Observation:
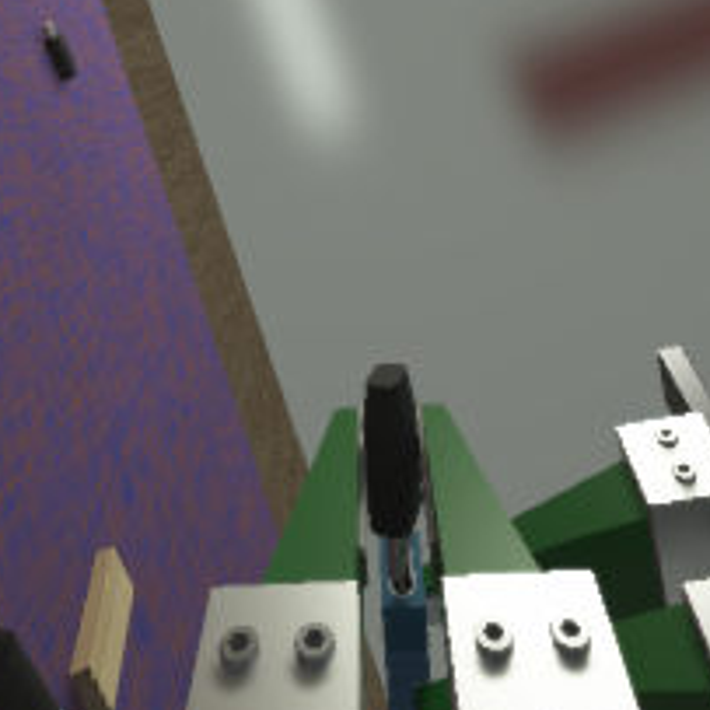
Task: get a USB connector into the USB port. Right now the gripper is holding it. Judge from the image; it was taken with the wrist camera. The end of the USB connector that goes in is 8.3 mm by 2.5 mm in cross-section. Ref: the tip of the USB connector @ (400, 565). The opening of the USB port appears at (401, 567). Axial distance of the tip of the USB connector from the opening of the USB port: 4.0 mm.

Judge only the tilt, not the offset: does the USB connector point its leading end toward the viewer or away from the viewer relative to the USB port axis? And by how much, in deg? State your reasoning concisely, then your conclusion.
Leading end at (400, 565)
20 mm back along its center line: (390, 429)
If it were straight, that would be at (393, 454)
The difference has a component of 30.0 px away from the viewer
At about 4.98 px/mm, that's 30.0 / 4.98 = 6.0 mm
Its rear end leans asin(6.0 / 20) = 17° that way, so its leading end points toward the viewer
So: toward, 17°
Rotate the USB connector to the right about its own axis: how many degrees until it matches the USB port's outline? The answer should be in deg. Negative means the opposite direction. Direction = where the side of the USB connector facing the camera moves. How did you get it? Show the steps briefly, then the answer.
Across its leading end, its midline runs from (392, 564) to (407, 566)
Matched to the USB port, that would run from (392, 565) to (408, 564)
So it's rolled about 15° to the left
So: 15
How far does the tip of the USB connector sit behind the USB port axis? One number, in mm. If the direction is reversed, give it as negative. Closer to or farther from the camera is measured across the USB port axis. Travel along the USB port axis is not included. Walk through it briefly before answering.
Leading end at (400, 565), USB port at (401, 567)
Gap along the axis ≈ 4.0 mm
Pushed straight in, it lands at (401, 587)
Its miss has a component of 19.4 px toward the viewer
Scale that way ≈ 5.96 px/mm
Offset = 19.4 / 5.96 = 3.3 mm
So: -3.3
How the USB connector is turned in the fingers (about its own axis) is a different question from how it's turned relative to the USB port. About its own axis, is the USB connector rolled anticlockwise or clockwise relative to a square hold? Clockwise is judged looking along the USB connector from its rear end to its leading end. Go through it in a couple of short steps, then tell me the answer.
Across its leading end, its midline runs from (392, 564) to (407, 566)
Square in the fingers, that would run from (392, 565) to (408, 564)
So it's rolled about 15° clockwise
So: clockwise
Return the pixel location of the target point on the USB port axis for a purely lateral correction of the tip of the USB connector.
(399, 546)
